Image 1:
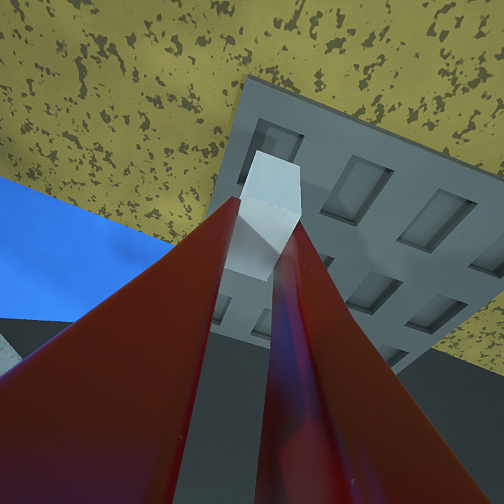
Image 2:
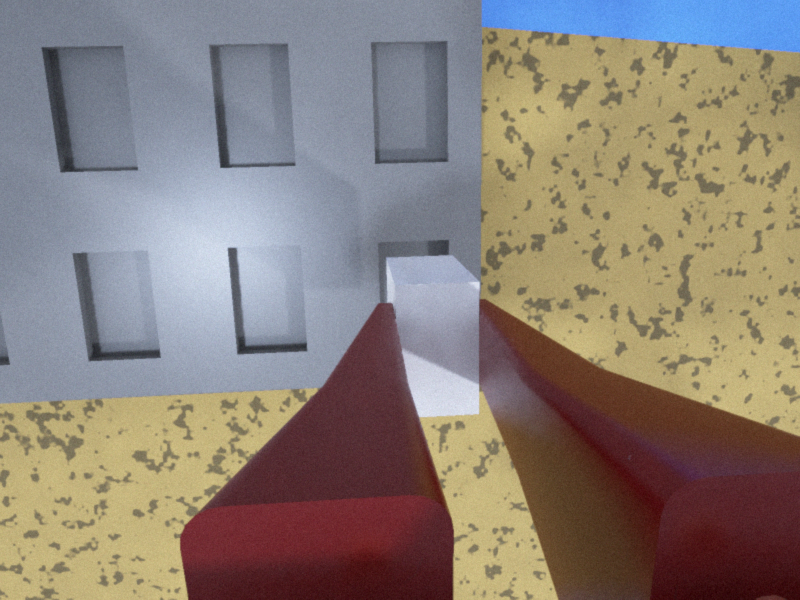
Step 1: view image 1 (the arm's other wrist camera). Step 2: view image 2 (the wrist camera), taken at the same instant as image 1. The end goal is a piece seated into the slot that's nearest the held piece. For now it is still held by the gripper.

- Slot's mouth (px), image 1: (268, 161)
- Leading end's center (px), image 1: (265, 190)
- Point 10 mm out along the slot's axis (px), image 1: (267, 169)
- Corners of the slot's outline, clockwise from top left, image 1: (258, 117), (305, 135), (276, 198), (236, 183)
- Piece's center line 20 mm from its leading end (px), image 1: (261, 214)
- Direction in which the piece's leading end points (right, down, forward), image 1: [0.11, -0.62, 0.78]
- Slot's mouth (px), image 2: (414, 294)
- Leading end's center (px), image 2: (420, 310)
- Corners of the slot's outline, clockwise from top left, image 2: (377, 242), (448, 239), (449, 344), (381, 347)
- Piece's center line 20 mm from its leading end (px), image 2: (428, 329)
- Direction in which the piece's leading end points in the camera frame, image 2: [-0.07, -0.23, 0.97]
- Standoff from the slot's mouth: 28.0 mm
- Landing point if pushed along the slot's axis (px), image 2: (411, 289)
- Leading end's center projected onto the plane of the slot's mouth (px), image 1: (269, 164)
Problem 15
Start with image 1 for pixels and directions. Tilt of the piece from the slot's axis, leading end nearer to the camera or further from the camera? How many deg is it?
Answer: 0°
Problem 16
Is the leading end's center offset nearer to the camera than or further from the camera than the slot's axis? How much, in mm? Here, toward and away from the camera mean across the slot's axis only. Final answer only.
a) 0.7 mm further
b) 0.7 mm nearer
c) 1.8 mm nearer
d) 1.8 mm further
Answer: d
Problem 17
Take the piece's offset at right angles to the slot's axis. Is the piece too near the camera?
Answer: No
